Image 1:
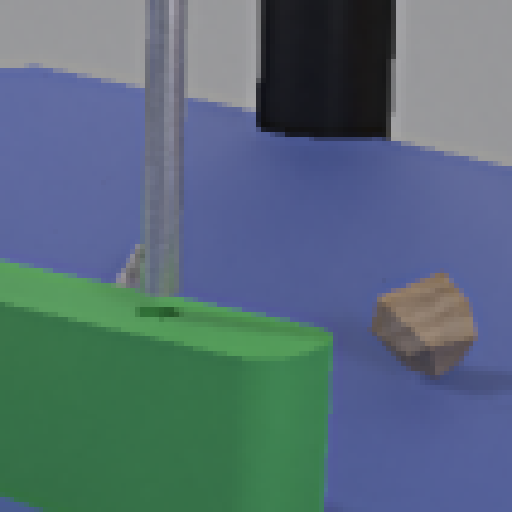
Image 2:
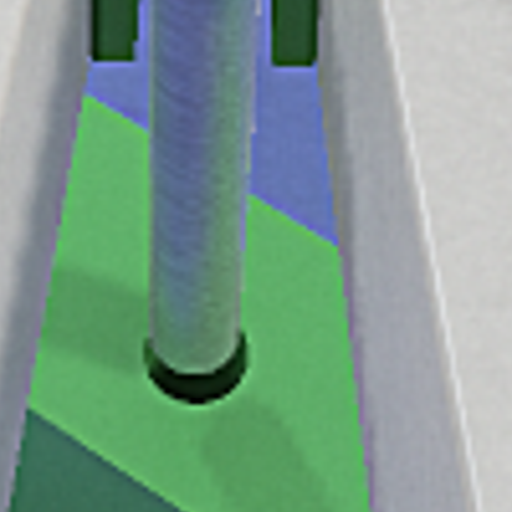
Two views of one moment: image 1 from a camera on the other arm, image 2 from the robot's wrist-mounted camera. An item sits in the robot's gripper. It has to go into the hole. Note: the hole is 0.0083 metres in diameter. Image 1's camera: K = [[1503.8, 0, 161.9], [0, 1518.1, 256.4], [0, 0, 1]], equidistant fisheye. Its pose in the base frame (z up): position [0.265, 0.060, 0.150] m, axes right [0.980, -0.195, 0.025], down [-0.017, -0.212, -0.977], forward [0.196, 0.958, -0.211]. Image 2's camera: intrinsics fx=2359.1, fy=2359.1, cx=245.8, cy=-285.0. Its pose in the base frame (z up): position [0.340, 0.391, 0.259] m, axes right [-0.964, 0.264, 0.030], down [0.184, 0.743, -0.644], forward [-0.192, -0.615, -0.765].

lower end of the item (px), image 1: (160, 292)
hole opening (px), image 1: (158, 312)
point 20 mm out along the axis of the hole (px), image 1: (161, 200)
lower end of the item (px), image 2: (194, 331)
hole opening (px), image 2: (196, 354)
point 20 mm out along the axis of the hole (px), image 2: (200, 233)
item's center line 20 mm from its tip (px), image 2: (198, 207)
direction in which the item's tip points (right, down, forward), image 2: [-0.03, 0.64, 0.77]
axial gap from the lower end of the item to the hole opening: 4 mm
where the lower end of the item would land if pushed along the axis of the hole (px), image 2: (193, 352)
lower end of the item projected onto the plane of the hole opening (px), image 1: (159, 312)
